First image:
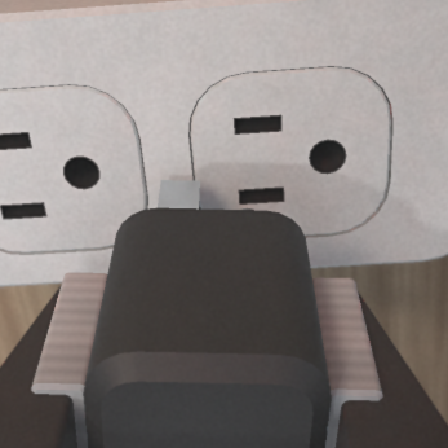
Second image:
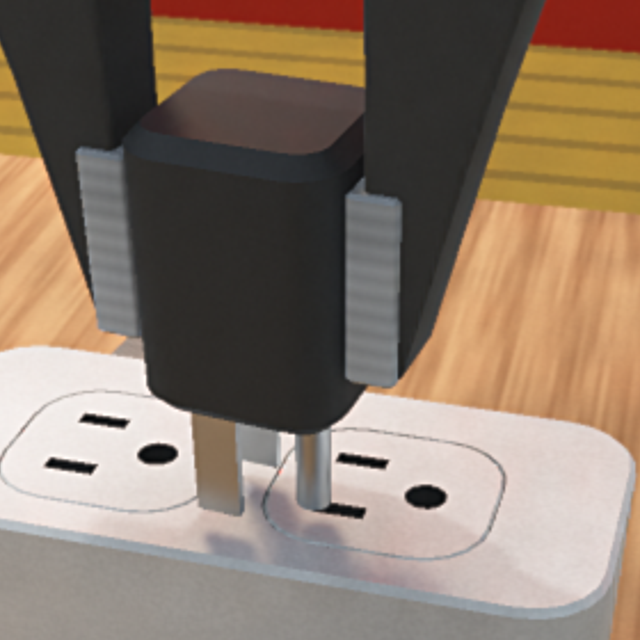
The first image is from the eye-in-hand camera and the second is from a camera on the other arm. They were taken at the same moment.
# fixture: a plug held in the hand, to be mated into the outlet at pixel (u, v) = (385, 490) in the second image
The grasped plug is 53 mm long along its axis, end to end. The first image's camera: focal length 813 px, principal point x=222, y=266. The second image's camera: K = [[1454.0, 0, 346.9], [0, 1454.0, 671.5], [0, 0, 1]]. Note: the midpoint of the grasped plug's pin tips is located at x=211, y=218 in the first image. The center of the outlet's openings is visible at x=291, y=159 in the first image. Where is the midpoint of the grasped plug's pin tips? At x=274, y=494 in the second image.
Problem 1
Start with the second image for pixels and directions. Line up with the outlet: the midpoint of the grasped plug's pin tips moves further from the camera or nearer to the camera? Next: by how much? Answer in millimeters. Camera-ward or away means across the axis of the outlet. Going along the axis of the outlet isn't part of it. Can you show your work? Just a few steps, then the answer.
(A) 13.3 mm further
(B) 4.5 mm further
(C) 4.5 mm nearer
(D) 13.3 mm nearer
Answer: The second image: leading end at x=274, y=494, outlet at x=385, y=490
The first image: leading end at x=211, y=218, outlet at x=291, y=159
Let g be the gap along the axis, d the offset away from the second image's camera, and s the offset to the right in the second image
s ≈ -15.5 mm
In the second image it looks -0.9 mm out along the axis: 0.83 g + 0.56 d + 0.03 s = -0.9
In the first image it looks 7.3 mm out along the axis: 0.44 g - 0.89 d - 0.14 s = 7.3
Solving: g = 2.5 mm, d = -4.5 mm
=> B
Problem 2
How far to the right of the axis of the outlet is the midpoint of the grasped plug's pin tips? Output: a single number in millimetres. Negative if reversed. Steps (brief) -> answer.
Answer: Leading end at x=274, y=494, outlet at x=385, y=490
Gap along the axis ≈ 2.5 mm
Pushed straight in, it lands at x=275, y=509
Its miss has a component of 110.5 px to the left
Scale that way ≈ 7.12 px/mm
Offset = 110.5 / 7.12 = 15.5 mm
=> -15.5
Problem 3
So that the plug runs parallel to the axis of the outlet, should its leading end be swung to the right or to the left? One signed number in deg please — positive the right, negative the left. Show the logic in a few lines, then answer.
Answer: Leading end at x=274, y=494
50 mm back along its center line: x=261, y=135
If it were straight, that would be at x=261, y=134
The difference has a component of 0.7 px to the left
At about 8.68 px/mm, that's 0.7 / 8.68 = 0.1 mm
Its back end leans asin(0.1 / 50) = 0° that way
=> 0
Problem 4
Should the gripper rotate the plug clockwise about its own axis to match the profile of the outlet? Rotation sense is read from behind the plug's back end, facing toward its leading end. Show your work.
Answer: Across its leading end, its midline runs from x=220, y=482 to x=329, y=506
Matched to the outlet, that would run from x=218, y=485 to x=331, y=503
So it's rolled about 6° clockwise
=> No
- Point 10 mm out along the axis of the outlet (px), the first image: x=295, y=187
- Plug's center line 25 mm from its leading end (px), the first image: x=209, y=307
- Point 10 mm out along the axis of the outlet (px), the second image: x=387, y=429
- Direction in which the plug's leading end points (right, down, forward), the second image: [0.00, 0.75, 0.67]
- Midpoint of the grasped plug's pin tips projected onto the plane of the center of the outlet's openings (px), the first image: x=211, y=211
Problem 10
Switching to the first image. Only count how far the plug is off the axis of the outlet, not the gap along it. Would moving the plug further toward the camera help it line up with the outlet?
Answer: Yes
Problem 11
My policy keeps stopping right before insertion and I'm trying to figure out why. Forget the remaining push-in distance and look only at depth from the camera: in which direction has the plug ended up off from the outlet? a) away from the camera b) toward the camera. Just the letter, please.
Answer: a
